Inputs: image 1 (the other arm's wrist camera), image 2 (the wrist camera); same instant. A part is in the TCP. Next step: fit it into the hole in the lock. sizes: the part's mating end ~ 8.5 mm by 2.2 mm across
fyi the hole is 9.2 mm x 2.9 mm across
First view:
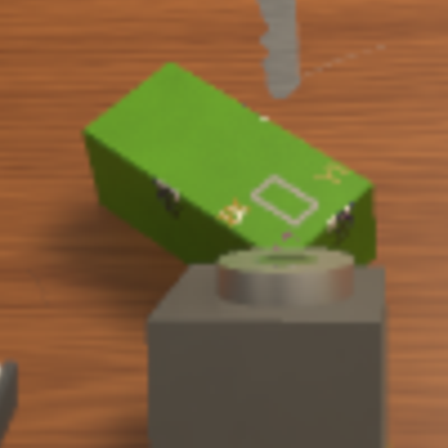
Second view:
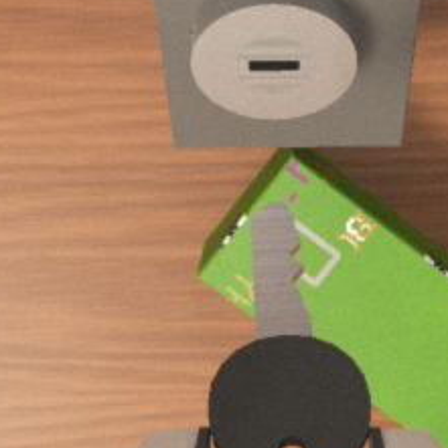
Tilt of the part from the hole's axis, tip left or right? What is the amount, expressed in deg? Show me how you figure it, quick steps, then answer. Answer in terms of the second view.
Tip at (276,205)
30 mm back along its center line: (286,368)
If it were straight, that would be at (278,372)
The difference has a component of 8.8 px right
At about 6.9 px/mm, that's 8.8 / 6.9 = 1.3 mm
Its rear end leans asin(1.3 / 30) = 2° that way, so its tip points left
Answer: left, 2 degrees

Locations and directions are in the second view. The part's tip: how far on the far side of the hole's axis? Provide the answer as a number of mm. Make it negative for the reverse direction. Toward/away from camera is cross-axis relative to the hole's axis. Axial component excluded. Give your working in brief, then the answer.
The second view: tip at (276,205), hole at (274,65)
The first view: tip at (280,98), hole at (286,259)
Let g be the gap along the axis, d the offset away from the second view's camera, and s the offset to the right in the second view
s ≈ 0.1 mm
In the second view it looks 22.1 mm out along the axis: 0.73 g + 0.68 d = 22.1
In the first view it looks 34.3 mm out along the axis: 0.98 g + 0.18 d + 0.02 s = 34.3
Solving: g = 36.2 mm, d = -6.3 mm
Answer: -6.3

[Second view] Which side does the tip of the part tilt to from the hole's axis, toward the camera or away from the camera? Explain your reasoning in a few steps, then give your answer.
Tip at (276,205)
30 mm back along its center line: (286,368)
If it were straight, that would be at (278,372)
The difference has a component of 3.6 px toward the camera
At about 3.18 px/mm, that's 3.6 / 3.18 = 1.1 mm
Its rear end leans asin(1.1 / 30) = 2° that way, so its tip points away from the camera
Answer: away
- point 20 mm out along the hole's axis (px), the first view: (284,169)
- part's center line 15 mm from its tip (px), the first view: (276,28)
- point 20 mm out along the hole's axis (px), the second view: (275,151)
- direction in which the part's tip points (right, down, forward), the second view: [-0.06, -0.82, 0.56]
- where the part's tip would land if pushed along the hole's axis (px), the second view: (274,41)
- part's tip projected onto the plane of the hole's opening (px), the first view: (282,264)
